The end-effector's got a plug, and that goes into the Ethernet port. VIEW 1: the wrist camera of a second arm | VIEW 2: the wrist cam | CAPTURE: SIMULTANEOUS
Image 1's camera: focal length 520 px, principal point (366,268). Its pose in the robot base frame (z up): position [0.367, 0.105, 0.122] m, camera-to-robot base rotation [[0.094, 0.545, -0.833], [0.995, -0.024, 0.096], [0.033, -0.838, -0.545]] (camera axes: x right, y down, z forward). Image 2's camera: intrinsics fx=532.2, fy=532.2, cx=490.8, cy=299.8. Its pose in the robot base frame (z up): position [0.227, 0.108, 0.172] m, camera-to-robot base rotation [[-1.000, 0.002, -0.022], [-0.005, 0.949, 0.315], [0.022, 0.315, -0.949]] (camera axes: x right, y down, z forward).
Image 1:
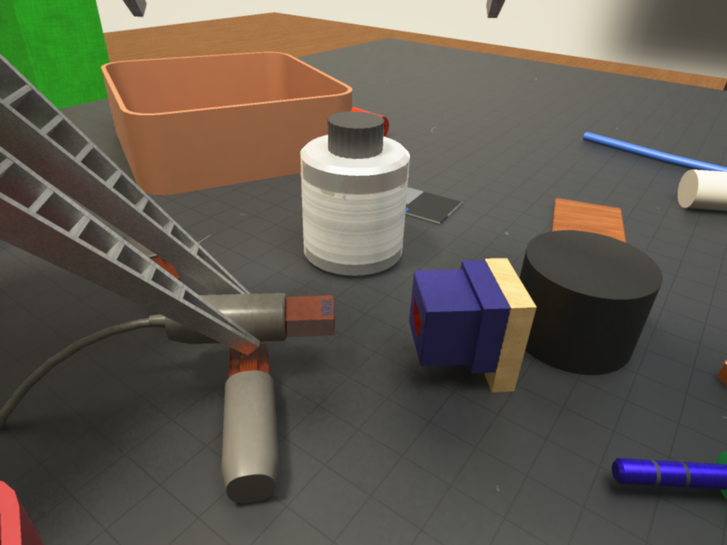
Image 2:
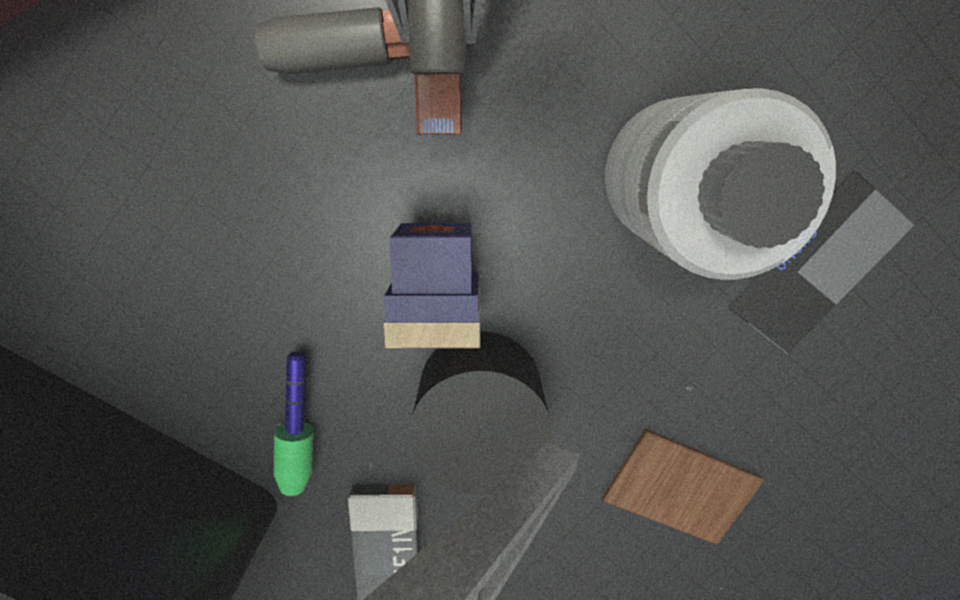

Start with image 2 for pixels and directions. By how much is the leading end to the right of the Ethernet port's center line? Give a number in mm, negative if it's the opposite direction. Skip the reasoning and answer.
2.5
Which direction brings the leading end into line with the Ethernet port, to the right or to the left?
Left
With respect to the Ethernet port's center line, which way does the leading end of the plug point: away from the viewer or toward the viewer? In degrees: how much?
0 degrees
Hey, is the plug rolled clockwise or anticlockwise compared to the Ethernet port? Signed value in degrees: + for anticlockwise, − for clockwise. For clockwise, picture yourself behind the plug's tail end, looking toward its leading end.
-2
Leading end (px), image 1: (334,315)
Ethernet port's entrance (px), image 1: (416,317)
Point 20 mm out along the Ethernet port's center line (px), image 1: (353,319)
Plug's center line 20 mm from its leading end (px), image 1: (269,317)
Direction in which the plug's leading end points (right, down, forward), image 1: [1.00, -0.02, 0.10]
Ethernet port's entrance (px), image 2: (433,229)
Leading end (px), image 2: (439,134)
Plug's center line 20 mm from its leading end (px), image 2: (437,53)
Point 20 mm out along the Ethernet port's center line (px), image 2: (430,156)
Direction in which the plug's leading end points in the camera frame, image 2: [0.00, 0.95, 0.32]
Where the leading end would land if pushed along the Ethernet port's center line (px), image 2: (442,229)
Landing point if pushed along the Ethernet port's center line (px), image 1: (415,312)
